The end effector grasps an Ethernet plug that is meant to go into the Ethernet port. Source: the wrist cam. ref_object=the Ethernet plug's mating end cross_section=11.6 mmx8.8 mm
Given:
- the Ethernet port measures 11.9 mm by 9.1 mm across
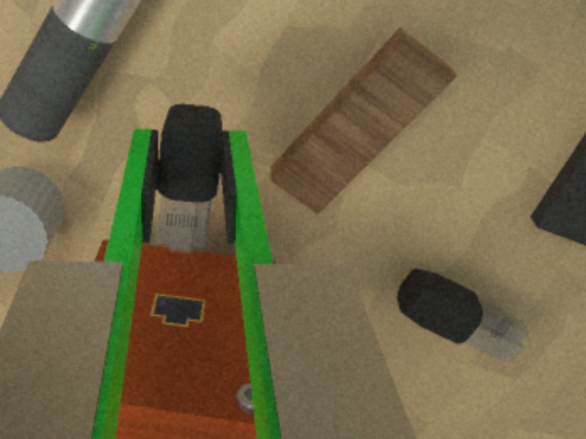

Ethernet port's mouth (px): (178, 307)
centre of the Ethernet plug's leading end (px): (180, 237)
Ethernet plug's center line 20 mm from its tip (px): (188, 167)
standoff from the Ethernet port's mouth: 23 mm
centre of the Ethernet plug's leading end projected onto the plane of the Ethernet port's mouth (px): (175, 315)
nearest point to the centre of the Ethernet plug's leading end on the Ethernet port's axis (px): (183, 230)
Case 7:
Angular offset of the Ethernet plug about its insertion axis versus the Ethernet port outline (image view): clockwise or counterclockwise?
counterclockwise
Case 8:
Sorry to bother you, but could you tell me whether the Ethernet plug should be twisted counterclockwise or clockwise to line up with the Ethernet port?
Clockwise
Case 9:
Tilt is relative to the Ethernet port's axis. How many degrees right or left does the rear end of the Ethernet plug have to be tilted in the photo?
3° left.
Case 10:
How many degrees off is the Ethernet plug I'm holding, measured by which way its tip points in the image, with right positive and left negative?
-3°
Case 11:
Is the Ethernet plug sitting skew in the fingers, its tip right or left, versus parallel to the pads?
left
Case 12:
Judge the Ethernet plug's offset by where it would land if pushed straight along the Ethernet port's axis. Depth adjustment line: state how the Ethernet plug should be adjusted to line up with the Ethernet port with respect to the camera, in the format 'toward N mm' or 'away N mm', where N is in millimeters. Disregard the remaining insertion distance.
away 3 mm
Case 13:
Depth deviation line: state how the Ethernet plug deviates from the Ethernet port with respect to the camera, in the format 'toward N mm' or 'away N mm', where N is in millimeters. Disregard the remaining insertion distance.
toward 3 mm
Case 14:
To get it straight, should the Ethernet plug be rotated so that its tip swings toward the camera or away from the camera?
Toward the camera
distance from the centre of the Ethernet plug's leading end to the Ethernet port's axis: 3 mm
